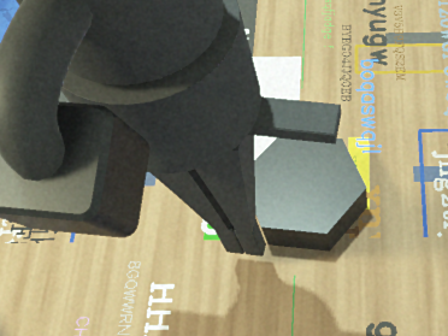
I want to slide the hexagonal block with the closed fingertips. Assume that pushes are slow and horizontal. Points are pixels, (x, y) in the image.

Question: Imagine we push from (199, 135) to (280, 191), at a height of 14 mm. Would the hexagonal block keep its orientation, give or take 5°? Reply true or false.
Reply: false
